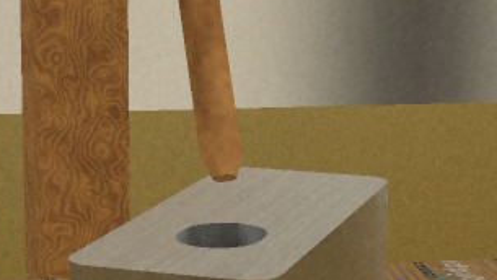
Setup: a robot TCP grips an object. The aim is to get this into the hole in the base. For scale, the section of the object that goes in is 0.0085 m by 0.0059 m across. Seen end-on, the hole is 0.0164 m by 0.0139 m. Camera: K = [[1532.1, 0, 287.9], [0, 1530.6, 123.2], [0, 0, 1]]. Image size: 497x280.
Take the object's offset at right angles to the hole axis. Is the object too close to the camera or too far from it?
Too close

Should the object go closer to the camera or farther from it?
Farther

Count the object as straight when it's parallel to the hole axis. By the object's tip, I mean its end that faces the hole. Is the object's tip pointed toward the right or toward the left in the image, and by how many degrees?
Toward the right, 8°

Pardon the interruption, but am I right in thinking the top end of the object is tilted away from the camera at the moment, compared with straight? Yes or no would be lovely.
Yes

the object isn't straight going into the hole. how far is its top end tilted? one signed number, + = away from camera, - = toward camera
+25°
